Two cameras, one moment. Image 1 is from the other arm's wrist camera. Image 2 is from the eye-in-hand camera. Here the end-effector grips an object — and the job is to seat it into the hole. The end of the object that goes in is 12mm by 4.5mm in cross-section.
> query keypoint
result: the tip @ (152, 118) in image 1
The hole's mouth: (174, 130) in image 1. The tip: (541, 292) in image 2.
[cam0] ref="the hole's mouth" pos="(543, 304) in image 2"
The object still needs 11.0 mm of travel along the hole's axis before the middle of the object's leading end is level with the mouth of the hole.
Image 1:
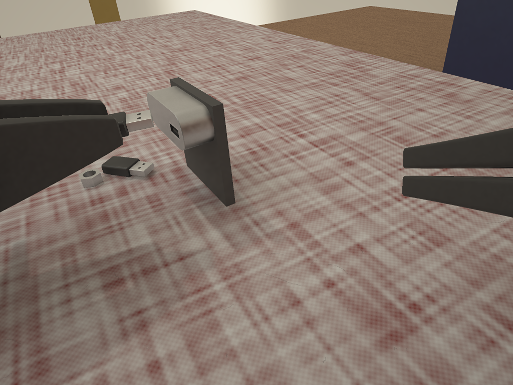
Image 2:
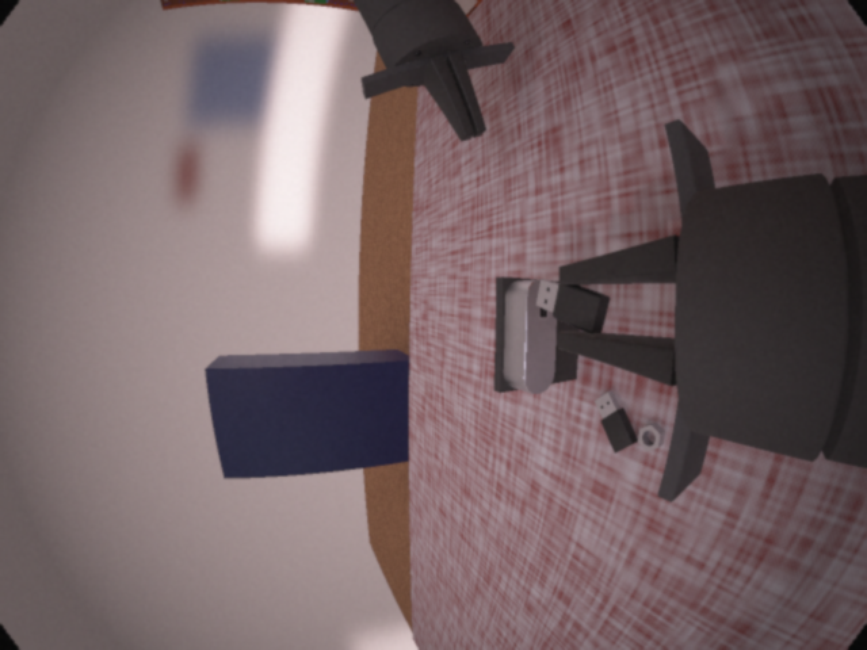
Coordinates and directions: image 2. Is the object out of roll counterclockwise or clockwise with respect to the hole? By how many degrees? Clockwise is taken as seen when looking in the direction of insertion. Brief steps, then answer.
Across its tip, its midline runs from (539, 305) to (544, 279)
Matched to the hole, that would run from (539, 305) to (544, 279)
So it's rolled about 0°
Final answer: 0 degrees
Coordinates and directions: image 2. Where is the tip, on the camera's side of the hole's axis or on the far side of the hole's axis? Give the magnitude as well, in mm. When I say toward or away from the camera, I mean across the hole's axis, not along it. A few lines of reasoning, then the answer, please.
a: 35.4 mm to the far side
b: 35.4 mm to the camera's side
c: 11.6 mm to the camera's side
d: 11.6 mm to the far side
Image 2: tip at (541, 292), hole at (543, 304)
Image 1: tip at (152, 118), hole at (174, 130)
Let g be the gap along the axis, d the offset away from image 2's camera, and s the offset downward in image 2
s ≈ -5.8 mm
In image 2 it looks -0.9 mm out along the axis: 0.69 g + 0.72 d + 0.02 s = -0.9
In image 1 it looks -8.6 mm across the axis (down is positive): 0.93 d - 0.37 s = -8.6
Solving: g = 10.9 mm, d = -11.6 mm
Final answer: c
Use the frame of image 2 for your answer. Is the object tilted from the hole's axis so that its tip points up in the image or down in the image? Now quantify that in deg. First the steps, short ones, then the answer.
Tip at (541, 292)
30 mm back along its center line: (594, 312)
If it were straight, that would be at (594, 290)
The difference has a component of 21.8 px down in the image
At about 2.66 px/mm, that's 21.8 / 2.66 = 8.2 mm
Its back end leans asin(8.2 / 30) = 16° that way, so its tip points up in the image
Final answer: 16 degrees up
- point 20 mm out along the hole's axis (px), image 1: (136, 141)
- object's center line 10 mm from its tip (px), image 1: (131, 122)
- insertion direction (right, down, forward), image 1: [0.85, -0.34, 0.40]
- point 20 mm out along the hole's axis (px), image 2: (573, 305)
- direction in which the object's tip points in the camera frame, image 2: [-0.43, -0.32, 0.84]
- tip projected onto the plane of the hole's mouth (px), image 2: (525, 293)
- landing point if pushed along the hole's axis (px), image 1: (173, 112)
